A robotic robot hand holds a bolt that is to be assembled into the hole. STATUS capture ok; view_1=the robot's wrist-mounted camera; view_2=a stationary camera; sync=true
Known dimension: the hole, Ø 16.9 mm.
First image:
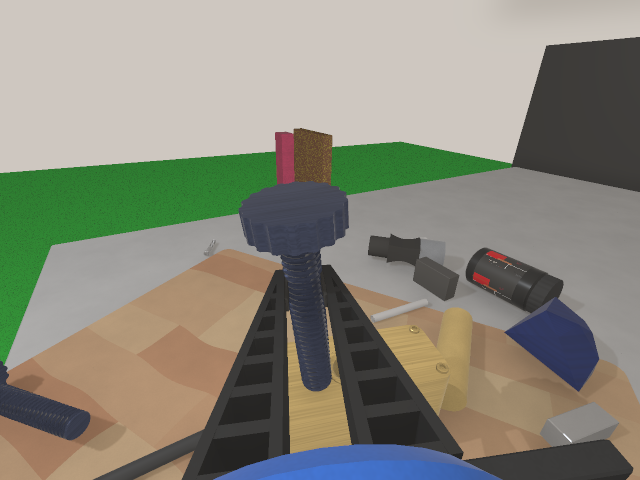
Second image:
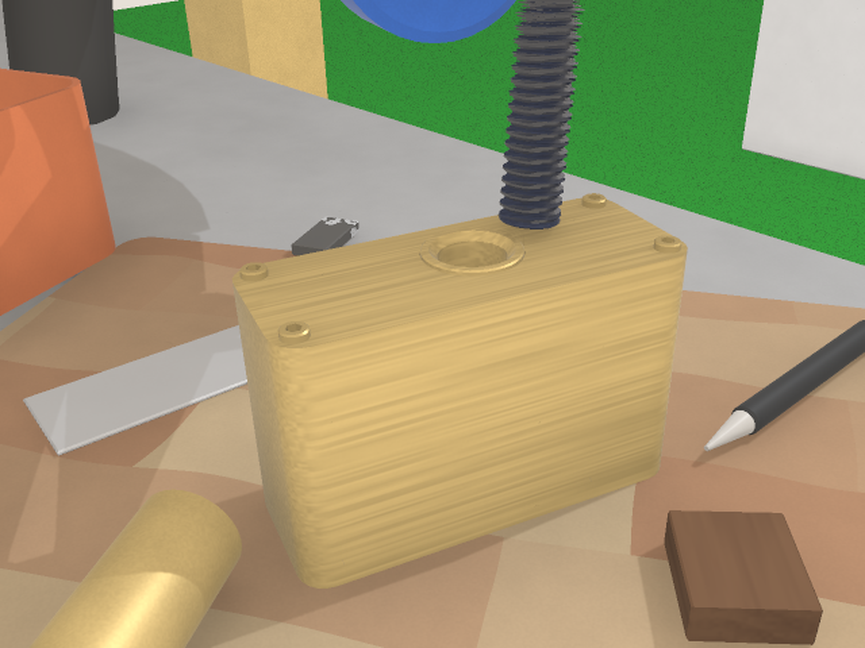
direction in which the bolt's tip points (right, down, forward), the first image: [0.08, 0.85, 0.51]
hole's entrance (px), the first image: x=348, y=364
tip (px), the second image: x=528, y=220
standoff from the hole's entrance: 1.1 mm
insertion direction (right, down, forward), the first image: [-0.02, 0.90, 0.44]
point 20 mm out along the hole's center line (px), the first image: x=350, y=337
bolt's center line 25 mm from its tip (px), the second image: x=539, y=120

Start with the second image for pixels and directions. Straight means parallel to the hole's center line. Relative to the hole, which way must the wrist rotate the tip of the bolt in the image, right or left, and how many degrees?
Right, 4 degrees
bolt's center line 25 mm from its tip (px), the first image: x=312, y=345
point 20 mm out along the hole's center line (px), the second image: x=472, y=168

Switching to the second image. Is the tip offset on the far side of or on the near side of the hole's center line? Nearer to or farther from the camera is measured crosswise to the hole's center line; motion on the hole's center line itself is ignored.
far side

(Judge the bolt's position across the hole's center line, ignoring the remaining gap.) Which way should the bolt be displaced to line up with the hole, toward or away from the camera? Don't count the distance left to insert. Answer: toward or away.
toward
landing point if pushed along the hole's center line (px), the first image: x=316, y=379
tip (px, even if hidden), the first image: x=316, y=378
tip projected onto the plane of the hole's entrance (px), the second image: x=528, y=224
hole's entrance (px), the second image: x=472, y=248

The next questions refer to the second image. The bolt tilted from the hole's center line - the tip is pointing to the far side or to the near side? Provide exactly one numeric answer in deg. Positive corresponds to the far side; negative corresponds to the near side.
-7

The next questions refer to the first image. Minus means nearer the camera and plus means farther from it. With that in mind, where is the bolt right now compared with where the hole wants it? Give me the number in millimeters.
-11.4 mm

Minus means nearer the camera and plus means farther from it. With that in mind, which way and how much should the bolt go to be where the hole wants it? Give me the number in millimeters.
+11.4 mm

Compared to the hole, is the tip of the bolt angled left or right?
Right.

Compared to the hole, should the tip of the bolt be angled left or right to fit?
Left.
